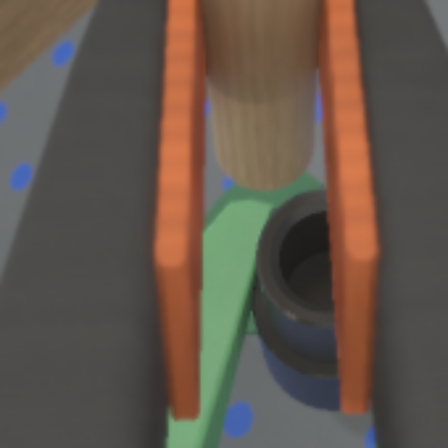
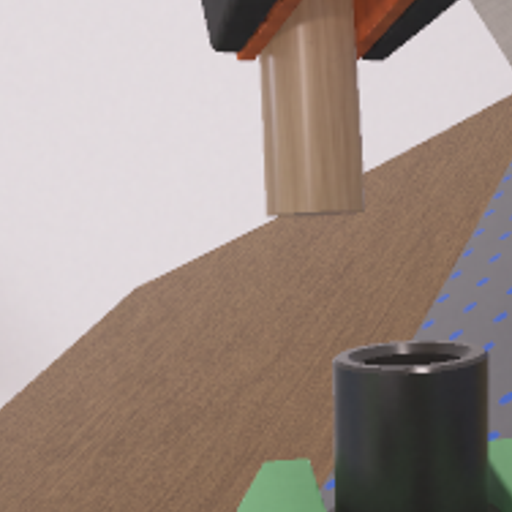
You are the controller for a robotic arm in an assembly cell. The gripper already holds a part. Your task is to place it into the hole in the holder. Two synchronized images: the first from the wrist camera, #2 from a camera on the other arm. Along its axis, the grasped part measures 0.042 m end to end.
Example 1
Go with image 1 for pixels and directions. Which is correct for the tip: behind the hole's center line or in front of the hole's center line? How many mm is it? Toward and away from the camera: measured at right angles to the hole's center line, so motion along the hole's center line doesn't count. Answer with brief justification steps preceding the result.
Image 1: tip at (264, 144), hole at (327, 255)
Image 2: tip at (315, 214), hole at (410, 353)
Let g be the gap along the axis, d the offset away from image 1's camera, and s the offset to the right in image 1
s ≈ -4.7 mm
In image 1 it looks 10.7 mm out along the axis: 0.29 g + 0.96 d + 0.05 s = 10.7
In image 2 it looks 13.4 mm out along the axis: 0.98 g + 0.14 d + 0.12 s = 13.4
Solving: g = 13.2 mm, d = 7.4 mm
Final answer: 7.4 mm behind
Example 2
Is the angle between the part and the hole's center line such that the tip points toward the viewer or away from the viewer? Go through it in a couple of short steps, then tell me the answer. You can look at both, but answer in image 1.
If it were straight, the part would be seen about 21° from end-on
It's seen about 25° from end-on
Its rear end leans 25 - 21 = 4° away from the viewer, so its tip points toward the viewer
Final answer: toward
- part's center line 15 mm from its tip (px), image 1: (262, 69)
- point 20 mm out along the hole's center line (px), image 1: (322, 188)
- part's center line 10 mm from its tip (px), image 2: (310, 108)
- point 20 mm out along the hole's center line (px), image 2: (400, 133)
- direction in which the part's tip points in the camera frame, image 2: [0.02, 0.99, -0.17]
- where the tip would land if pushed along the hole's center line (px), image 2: (321, 352)
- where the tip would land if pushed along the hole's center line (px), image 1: (272, 190)
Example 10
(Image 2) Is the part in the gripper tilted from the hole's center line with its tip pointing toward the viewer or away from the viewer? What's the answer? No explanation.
toward
